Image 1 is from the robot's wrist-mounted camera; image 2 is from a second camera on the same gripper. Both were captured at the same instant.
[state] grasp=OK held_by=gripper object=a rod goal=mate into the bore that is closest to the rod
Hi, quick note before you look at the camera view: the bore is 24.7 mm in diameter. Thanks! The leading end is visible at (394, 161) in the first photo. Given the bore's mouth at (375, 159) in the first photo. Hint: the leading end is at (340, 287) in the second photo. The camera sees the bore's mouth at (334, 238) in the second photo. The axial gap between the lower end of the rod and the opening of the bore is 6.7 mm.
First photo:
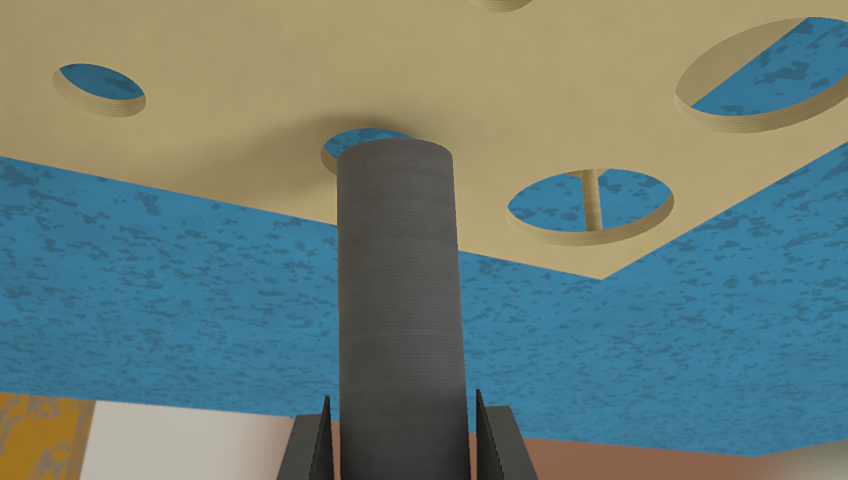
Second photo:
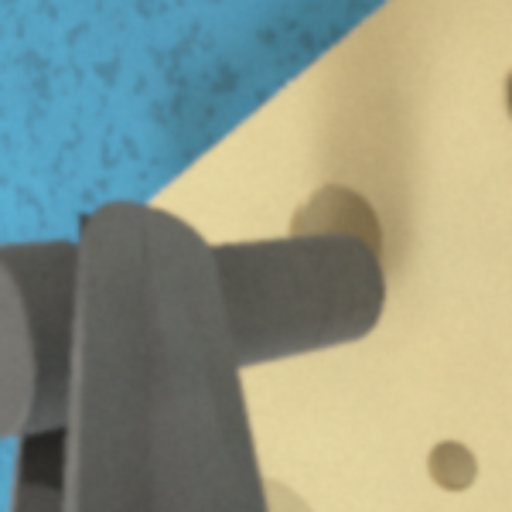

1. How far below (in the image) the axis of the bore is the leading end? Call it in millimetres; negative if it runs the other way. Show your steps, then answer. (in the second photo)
Leading end at (340, 287), bore at (334, 238)
Gap along the axis ≈ 6.7 mm
Pushed straight in, it lands at (355, 282)
Its miss has a component of 48.0 px down in the image
Scale that way ≈ 4.42 px/mm
Offset = 48.0 / 4.42 = 10.9 mm
So: 10.9

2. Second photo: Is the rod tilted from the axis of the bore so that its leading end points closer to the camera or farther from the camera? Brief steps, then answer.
Leading end at (340, 287)
50 mm back along its center line: (161, 317)
If it were straight, that would be at (197, 337)
The difference has a component of 32.2 px farther from the camera
At about 4.21 px/mm, that's 32.2 / 4.21 = 7.6 mm
Its back end leans asin(7.6 / 50) = 9° that way, so its leading end points closer to the camera
So: closer

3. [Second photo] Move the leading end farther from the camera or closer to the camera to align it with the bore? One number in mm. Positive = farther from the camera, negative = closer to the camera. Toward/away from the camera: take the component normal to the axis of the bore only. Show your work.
The second photo: leading end at (340, 287), bore at (334, 238)
The first photo: leading end at (394, 161), bore at (375, 159)
Let g be the gap along the axis, d the offset away from the second photo's camera, and s the offset downward in the second photo
s ≈ 10.9 mm
In the second photo it looks 1.1 mm out along the axis: 0.51 g + 0.86 d - 0.05 s = 1.1
In the first photo it looks 0.3 mm out along the axis: 0.85 g + 0.28 d - 0.44 s = 0.3
Solving: g = 6.7 mm, d = -2.0 mm
So: 2.0

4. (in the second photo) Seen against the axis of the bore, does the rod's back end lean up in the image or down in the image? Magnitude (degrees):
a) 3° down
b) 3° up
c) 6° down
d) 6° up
d

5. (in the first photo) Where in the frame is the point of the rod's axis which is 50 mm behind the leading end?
(403, 405)

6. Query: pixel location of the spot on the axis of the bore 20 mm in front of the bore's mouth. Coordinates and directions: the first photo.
(371, 238)

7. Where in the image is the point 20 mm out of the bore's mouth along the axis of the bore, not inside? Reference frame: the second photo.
(286, 250)

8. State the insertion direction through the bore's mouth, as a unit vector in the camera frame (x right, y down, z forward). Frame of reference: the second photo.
[0.68, -0.09, 0.72]

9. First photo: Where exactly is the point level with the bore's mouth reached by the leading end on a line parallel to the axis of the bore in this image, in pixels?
(395, 135)

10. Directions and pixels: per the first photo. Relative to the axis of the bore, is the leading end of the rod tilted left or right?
left

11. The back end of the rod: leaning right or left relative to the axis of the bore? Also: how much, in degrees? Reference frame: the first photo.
right, 4°

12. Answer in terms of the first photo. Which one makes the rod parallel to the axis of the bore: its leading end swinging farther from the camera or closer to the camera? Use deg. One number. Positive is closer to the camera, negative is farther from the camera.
-10
